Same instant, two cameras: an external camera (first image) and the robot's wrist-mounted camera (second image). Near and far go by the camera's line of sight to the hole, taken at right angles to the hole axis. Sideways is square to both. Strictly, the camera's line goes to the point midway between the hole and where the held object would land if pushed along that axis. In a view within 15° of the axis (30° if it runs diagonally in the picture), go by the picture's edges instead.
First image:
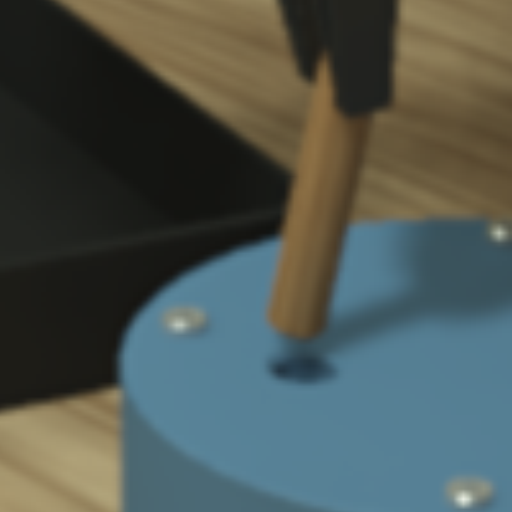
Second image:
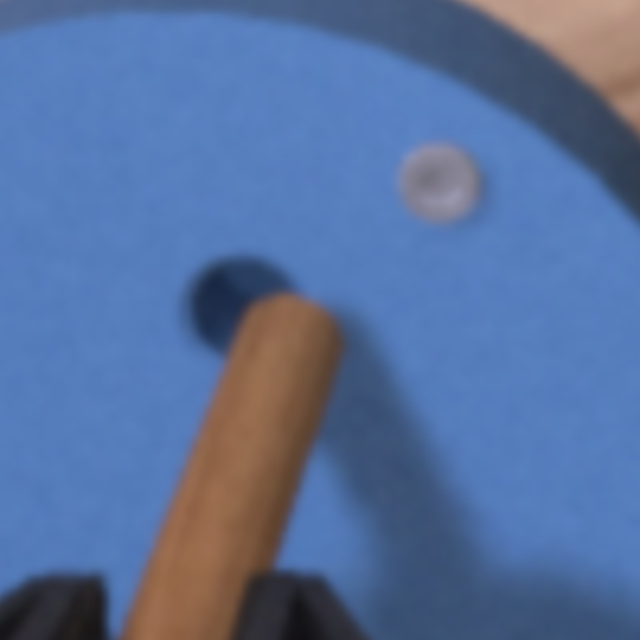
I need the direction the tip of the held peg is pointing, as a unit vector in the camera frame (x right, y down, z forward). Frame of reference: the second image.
[0.11, -0.67, 0.73]
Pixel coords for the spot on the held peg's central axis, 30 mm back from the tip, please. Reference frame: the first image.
x=337, y=136
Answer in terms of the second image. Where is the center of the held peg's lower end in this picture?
x=293, y=335
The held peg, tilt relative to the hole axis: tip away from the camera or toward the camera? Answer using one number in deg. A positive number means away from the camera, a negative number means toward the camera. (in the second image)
-10.0
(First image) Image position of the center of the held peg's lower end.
x=294, y=328
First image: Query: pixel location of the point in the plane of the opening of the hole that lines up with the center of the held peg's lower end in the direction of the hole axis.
x=294, y=352
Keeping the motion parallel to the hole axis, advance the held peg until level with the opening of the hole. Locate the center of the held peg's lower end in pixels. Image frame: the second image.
x=299, y=317
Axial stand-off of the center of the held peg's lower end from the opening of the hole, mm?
3.8 mm
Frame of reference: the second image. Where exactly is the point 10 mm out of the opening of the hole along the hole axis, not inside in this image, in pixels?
x=225, y=365
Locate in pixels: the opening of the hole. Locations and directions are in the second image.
x=244, y=317
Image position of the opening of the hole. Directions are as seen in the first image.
x=305, y=365
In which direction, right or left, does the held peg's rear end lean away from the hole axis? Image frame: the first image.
right
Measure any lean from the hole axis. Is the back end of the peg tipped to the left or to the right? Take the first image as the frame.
right
